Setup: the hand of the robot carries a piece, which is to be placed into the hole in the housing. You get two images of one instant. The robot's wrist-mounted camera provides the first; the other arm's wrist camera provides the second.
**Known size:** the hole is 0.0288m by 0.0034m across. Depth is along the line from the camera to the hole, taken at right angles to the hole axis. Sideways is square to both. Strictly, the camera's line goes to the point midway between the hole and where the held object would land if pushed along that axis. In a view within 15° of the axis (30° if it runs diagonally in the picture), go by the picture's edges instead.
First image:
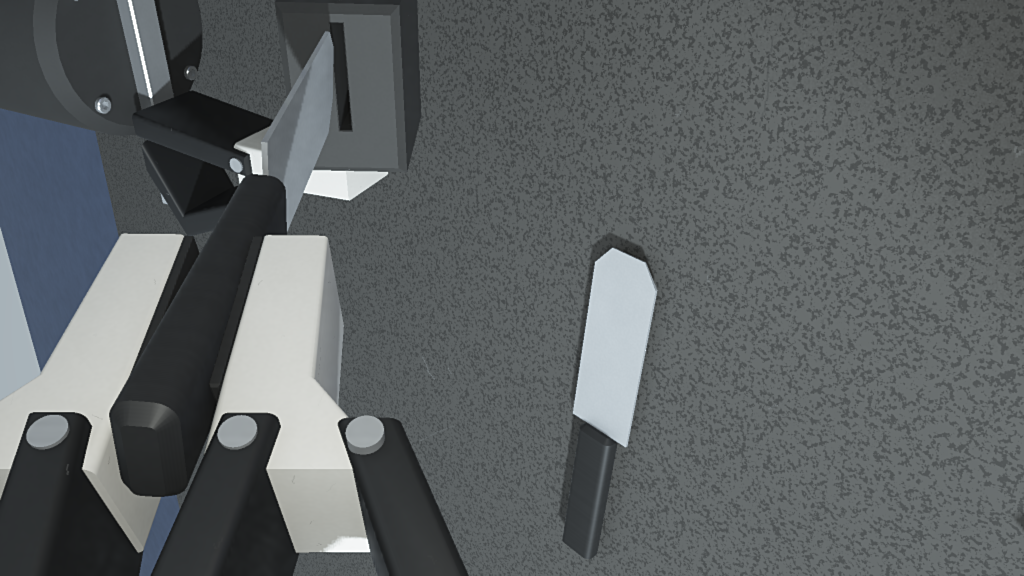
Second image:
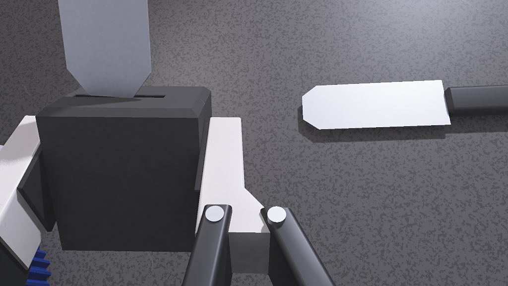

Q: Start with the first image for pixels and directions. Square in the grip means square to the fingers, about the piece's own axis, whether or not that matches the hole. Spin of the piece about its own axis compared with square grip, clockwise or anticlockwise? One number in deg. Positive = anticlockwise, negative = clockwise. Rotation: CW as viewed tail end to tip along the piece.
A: -6
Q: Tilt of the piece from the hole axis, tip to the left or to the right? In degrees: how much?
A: left, 2°
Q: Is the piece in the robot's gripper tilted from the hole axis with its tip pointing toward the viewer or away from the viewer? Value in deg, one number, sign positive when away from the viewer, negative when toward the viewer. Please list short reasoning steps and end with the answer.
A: Tip at (332, 73)
50 mm back along its center line: (293, 153)
If it were straight, that would be at (288, 147)
The difference has a component of 2.3 px away from the viewer
At about 4.27 px/mm, that's 2.3 / 4.27 = 0.5 mm
Its tail end leans asin(0.5 / 50) = 1° that way, so its tip points toward the viewer
Answer: -1
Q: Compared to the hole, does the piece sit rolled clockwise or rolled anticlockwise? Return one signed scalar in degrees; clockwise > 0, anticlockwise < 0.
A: 6
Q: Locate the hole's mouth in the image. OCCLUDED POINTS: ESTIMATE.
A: (341, 78)
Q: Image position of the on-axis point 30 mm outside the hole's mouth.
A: (318, 119)
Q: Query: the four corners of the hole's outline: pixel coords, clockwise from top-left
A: (329, 22), (342, 23), (352, 131), (339, 130)
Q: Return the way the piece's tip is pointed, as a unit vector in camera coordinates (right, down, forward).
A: [-0.02, -0.56, 0.83]
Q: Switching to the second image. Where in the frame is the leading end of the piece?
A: (111, 96)
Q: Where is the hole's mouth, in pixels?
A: (118, 95)
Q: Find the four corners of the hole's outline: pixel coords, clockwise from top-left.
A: (70, 96), (75, 94), (165, 94), (163, 97)
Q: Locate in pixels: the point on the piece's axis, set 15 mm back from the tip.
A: (106, 46)
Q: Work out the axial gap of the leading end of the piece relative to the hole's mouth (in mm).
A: 0.3 mm
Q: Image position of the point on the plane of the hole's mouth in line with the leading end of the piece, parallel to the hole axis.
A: (111, 97)
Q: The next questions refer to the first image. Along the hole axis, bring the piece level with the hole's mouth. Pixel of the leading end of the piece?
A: (332, 72)
